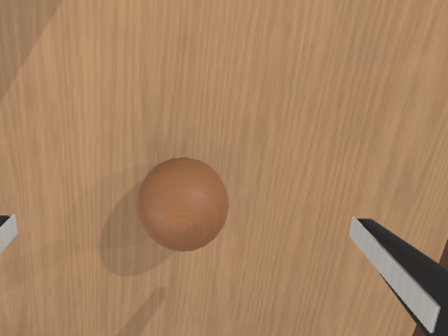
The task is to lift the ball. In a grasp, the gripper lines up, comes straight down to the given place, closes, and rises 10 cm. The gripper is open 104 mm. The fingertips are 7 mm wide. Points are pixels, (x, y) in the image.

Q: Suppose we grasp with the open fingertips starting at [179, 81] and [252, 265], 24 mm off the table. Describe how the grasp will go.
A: A finger catches its edge, and pushes it aside.
